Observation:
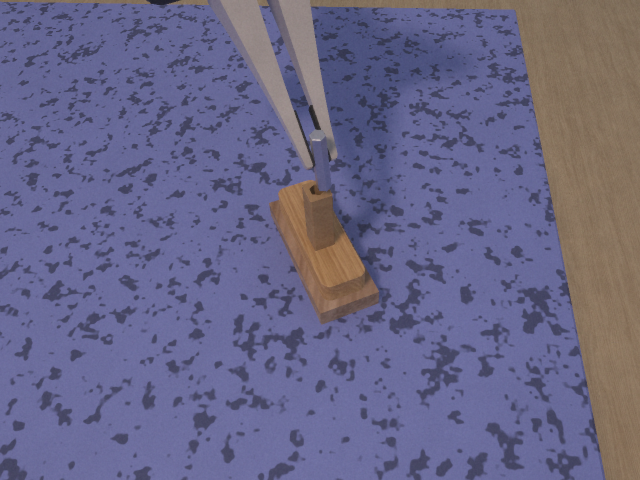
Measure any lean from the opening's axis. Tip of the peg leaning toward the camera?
No
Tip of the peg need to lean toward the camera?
Yes
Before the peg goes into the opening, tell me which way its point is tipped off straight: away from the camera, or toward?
Away
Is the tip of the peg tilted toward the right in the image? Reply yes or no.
yes
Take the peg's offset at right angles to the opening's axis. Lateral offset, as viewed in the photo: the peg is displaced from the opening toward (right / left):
Right
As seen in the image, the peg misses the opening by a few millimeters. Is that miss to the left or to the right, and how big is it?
To the right, 4.1 mm
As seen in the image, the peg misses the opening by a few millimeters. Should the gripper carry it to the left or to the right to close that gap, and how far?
To the left, 4.1 mm
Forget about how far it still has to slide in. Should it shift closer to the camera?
No
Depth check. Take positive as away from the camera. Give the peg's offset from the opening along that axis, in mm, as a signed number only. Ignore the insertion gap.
-1.9
